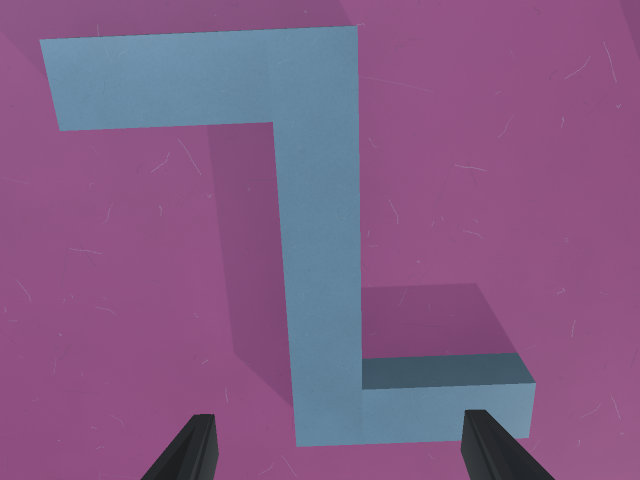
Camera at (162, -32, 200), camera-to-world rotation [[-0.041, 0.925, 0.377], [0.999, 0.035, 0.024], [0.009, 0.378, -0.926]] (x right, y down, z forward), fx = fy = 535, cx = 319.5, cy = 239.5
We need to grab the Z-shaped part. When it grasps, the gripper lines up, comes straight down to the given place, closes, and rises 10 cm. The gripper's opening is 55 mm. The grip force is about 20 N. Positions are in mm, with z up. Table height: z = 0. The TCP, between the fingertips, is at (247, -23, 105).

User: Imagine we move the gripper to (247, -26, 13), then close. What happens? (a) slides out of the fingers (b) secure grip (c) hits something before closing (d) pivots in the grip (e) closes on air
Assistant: b

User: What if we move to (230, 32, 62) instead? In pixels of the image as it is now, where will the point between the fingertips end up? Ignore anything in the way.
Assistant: (528, 283)

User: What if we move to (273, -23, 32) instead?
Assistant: (327, 346)

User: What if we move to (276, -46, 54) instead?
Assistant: (260, 389)
